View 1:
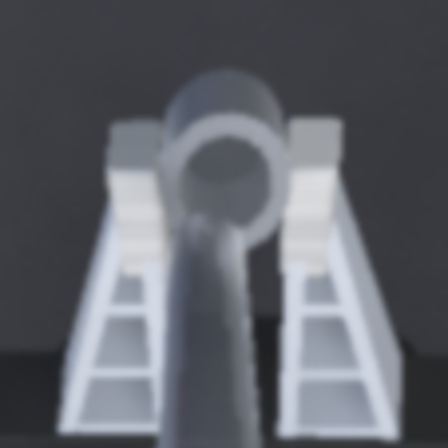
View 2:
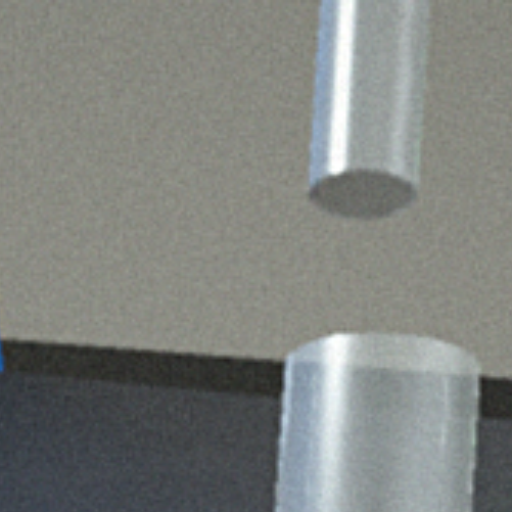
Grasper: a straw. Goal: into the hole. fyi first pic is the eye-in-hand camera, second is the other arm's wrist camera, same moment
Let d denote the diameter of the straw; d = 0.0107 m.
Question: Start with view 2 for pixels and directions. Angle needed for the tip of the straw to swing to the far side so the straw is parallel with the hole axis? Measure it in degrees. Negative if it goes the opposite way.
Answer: 0
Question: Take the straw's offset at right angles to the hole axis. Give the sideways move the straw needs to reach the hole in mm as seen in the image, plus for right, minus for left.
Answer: +3 mm
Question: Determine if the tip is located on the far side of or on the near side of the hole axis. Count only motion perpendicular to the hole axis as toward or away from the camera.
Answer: Near side
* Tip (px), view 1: [205, 252]
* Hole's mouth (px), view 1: [225, 185]
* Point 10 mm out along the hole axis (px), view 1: [226, 202]
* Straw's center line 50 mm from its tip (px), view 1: [207, 373]
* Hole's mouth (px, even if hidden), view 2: [381, 367]
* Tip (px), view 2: [362, 195]
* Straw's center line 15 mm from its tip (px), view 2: [372, 46]
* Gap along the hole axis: 15 mm
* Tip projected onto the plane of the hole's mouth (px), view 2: [352, 349]
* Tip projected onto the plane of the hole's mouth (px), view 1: [204, 223]
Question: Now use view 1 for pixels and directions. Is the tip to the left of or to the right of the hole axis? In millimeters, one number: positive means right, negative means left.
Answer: -3
